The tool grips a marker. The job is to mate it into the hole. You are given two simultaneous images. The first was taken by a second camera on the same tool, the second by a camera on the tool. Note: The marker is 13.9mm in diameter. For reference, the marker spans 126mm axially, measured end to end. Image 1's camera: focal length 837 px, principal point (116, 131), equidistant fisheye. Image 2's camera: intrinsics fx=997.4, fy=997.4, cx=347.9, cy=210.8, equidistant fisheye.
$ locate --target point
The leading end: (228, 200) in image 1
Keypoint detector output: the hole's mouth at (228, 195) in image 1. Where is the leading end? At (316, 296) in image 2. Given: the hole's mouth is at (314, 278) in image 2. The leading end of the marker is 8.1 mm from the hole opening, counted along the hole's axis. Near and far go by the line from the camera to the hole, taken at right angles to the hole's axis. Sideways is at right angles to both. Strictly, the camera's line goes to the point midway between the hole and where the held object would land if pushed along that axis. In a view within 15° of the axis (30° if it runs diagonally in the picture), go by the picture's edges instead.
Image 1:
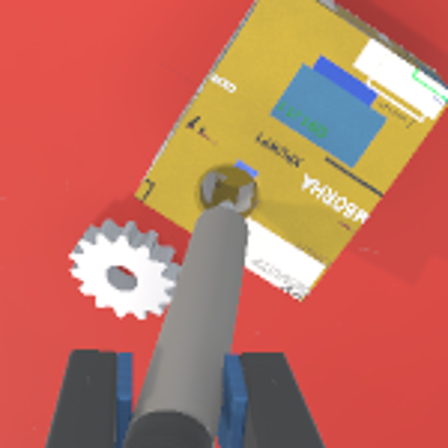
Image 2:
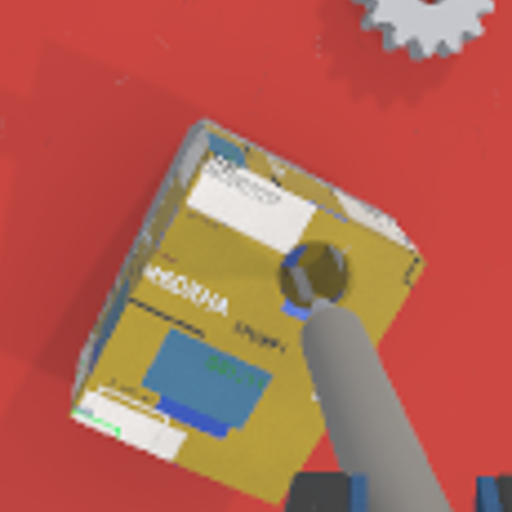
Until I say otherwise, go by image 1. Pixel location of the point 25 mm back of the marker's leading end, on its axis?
(220, 234)
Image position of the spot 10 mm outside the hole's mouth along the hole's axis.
(226, 208)
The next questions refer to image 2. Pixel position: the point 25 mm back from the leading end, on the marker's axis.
(333, 339)
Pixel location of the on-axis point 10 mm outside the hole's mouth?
(320, 293)
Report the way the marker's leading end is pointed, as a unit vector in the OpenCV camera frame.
[-0.17, -0.28, 0.94]
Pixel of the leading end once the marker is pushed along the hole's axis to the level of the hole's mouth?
(312, 284)
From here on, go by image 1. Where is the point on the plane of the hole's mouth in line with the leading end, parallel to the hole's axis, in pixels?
(230, 191)
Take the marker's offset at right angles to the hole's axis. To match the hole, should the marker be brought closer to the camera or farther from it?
Farther
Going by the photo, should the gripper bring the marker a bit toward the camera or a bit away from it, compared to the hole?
A bit away from the camera, 1.6 mm.
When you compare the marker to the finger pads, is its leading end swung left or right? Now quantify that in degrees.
11° right
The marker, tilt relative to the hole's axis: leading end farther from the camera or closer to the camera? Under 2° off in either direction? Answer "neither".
neither
